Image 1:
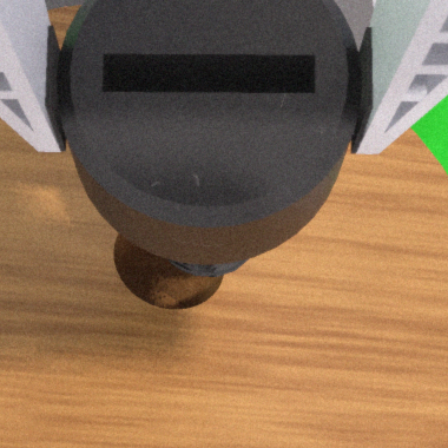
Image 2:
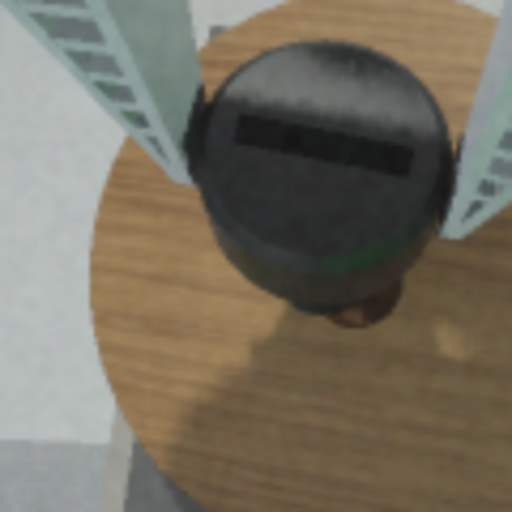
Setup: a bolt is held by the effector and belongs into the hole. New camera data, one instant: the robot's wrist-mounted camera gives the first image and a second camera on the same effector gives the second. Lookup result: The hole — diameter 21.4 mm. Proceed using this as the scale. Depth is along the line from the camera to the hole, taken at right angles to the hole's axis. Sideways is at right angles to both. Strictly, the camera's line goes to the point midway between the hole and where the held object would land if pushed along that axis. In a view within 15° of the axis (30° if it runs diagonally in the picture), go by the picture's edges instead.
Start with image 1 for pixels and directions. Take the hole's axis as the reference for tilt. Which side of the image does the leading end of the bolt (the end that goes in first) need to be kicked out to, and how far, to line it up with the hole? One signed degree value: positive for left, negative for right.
7°

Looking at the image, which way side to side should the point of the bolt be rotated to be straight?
Left

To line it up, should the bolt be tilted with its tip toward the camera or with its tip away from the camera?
Tilt it 19° with its tip toward the camera.

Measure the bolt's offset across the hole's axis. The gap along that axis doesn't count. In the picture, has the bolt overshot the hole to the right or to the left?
It has overshot to the right.

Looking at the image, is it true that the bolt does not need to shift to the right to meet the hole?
Yes

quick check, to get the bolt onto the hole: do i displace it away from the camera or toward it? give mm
toward the camera, 1.5 mm

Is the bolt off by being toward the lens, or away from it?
Away from the lens, 1.5 mm.

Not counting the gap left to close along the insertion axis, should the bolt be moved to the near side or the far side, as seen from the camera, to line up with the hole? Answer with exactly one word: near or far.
near
